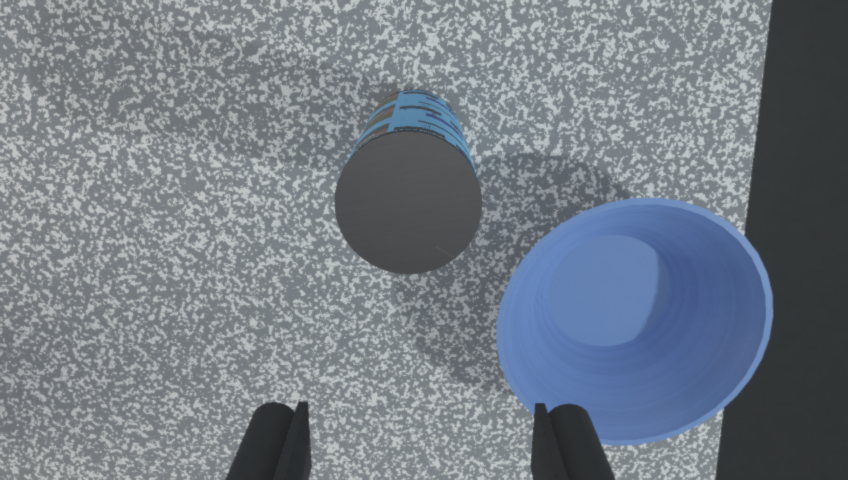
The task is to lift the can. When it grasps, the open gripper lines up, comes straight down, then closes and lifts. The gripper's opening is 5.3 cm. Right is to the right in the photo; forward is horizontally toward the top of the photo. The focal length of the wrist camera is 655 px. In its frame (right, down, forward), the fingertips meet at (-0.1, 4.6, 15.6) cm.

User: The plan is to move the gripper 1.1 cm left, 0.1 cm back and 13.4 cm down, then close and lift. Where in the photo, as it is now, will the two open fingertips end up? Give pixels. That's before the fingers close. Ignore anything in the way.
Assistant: (336, 248) and (458, 249)

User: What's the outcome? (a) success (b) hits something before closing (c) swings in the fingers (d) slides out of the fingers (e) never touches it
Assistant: d

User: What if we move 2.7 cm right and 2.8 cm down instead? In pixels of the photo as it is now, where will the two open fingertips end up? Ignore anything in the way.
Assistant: (425, 373) and (615, 375)

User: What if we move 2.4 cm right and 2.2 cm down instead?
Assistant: (413, 385) and (609, 386)

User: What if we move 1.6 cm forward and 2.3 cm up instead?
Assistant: (286, 438) and (554, 439)

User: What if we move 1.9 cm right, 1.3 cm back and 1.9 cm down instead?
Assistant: (394, 431) and (588, 432)

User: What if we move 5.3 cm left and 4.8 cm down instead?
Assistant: (163, 340) and (335, 341)

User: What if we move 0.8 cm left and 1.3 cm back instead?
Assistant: (280, 478) and (497, 479)
